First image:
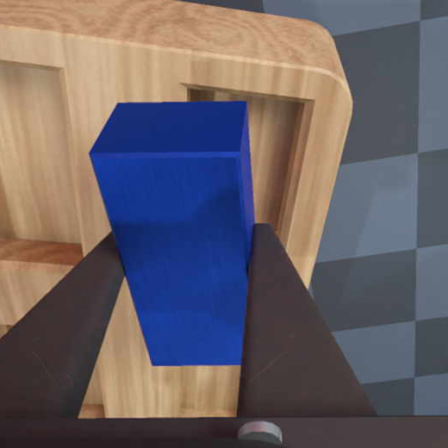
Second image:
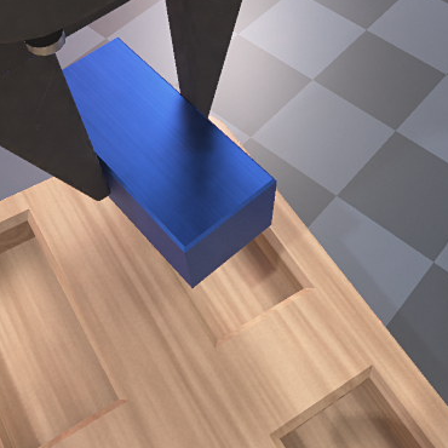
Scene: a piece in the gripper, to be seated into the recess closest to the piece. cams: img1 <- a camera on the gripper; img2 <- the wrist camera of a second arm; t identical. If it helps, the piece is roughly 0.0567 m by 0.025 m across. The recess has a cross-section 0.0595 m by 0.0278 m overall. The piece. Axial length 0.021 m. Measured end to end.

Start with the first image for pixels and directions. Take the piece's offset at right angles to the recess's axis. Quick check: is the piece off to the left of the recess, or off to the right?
It's off to the left.
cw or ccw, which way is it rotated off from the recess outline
ccw
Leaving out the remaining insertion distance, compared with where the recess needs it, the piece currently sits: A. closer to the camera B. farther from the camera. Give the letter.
A
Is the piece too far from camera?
No
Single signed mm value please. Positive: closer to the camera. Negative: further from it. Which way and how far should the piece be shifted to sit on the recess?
-8.3
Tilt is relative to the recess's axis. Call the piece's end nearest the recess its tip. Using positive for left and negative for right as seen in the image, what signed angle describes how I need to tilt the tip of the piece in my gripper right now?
3°
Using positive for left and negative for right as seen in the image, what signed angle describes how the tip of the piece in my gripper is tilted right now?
-3°
